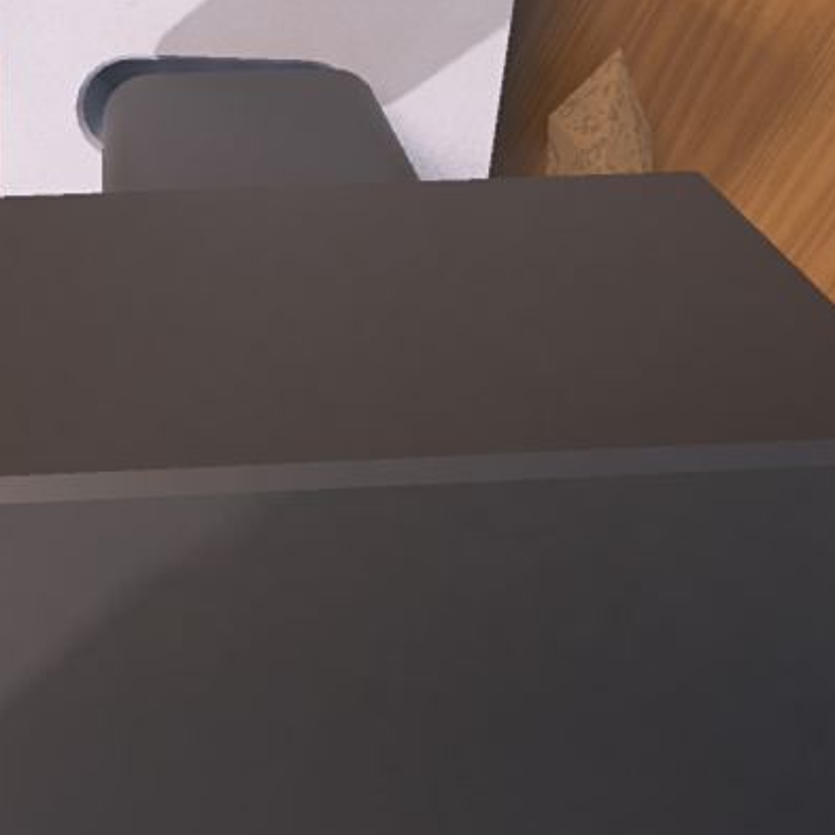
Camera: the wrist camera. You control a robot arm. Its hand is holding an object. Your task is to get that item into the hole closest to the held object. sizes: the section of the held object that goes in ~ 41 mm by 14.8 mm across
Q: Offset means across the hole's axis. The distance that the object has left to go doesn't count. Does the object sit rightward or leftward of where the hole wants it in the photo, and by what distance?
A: Rightward, 3.1 mm
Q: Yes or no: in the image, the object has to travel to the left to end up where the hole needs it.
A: Yes
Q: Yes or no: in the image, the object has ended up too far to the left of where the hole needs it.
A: No
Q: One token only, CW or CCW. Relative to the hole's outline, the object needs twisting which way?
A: CW
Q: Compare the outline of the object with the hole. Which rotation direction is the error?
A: Counterclockwise
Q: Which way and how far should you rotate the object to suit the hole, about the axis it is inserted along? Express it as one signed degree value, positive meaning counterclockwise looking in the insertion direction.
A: -4°
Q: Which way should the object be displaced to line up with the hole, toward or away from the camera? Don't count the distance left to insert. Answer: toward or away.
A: away
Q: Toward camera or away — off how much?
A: 1.2 mm toward the camera.
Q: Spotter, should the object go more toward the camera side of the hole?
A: No
